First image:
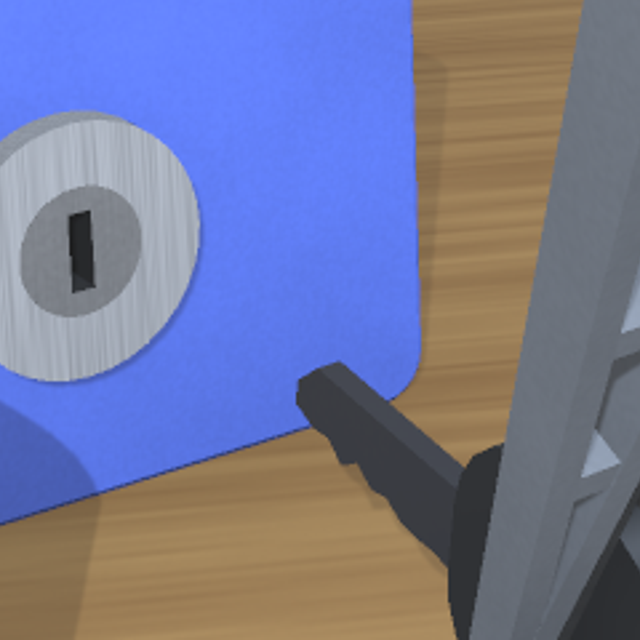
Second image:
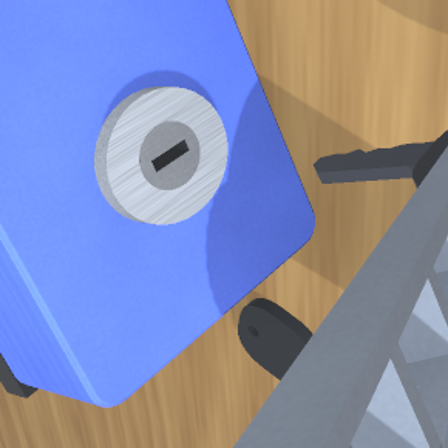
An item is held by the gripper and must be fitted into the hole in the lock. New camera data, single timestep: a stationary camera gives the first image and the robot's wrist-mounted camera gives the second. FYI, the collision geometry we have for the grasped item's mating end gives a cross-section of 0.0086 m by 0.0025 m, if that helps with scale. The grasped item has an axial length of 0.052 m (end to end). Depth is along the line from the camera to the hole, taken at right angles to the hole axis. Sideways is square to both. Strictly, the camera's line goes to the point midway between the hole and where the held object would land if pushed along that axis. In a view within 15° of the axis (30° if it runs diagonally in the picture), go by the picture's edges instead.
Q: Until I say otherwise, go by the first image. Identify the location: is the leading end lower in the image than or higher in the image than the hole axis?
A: Higher
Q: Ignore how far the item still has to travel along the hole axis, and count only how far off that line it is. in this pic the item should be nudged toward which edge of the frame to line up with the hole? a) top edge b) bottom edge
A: b
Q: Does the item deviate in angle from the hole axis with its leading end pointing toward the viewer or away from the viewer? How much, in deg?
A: Toward, 8.2°
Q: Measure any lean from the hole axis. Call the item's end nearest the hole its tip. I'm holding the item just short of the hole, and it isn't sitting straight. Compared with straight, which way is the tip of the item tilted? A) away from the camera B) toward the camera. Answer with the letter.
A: B
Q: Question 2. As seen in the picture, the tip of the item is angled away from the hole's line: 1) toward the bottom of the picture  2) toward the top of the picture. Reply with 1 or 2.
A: 2
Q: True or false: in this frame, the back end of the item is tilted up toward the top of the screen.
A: False
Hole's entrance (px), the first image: [81, 251]
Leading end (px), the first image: [307, 388]
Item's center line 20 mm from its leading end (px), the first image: [435, 501]
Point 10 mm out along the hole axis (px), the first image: [125, 280]
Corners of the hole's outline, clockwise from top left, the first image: [67, 215], [90, 209], [95, 287], [72, 293]
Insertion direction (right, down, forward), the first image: [-0.55, -0.20, 0.81]
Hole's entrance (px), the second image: [170, 155]
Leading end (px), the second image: [319, 166]
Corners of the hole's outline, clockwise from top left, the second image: [151, 161], [184, 139], [189, 150], [156, 172]
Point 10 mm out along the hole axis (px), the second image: [201, 158]
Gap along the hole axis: 44.7 mm
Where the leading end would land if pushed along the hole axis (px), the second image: [167, 154]
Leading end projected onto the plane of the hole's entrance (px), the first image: [86, 245]
